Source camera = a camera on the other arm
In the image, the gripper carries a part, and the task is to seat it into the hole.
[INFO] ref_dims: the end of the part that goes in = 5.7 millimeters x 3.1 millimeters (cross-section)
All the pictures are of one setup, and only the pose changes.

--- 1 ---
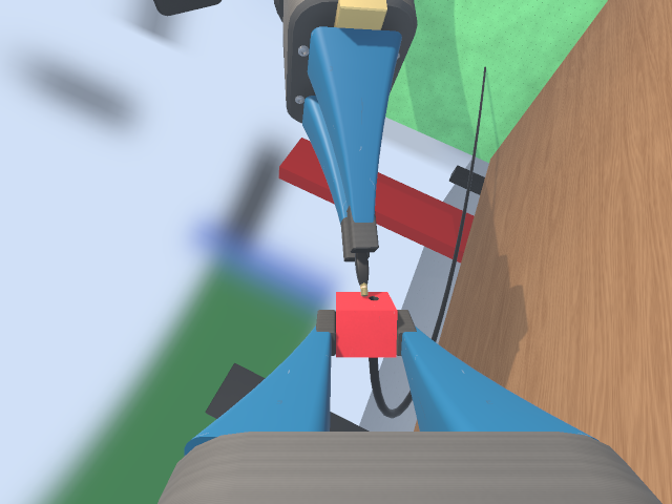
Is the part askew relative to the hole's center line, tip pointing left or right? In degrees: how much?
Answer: right, 6 deg

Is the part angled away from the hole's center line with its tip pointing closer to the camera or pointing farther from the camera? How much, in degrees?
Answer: closer, 23 deg

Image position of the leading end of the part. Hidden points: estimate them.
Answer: (364, 295)

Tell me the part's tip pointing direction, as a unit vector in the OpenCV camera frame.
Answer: [0.08, 0.97, -0.24]

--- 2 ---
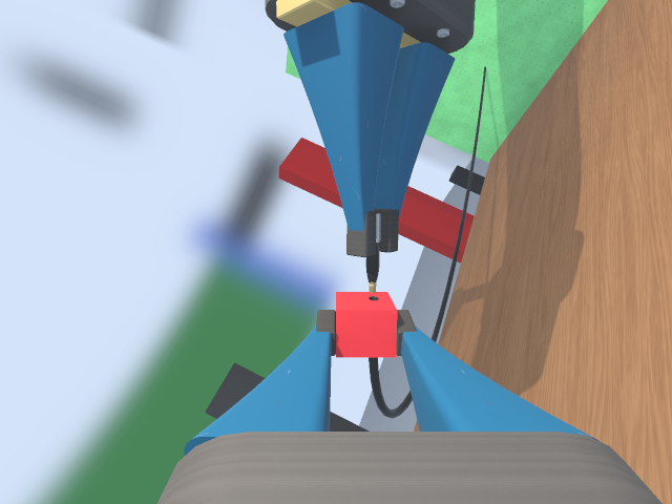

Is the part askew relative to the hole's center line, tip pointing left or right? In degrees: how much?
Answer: 0 deg

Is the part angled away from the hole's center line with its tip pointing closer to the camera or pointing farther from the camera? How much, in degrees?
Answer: closer, 2 deg

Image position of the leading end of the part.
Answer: (372, 291)

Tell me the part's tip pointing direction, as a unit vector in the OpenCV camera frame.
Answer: [0.00, 0.99, 0.12]
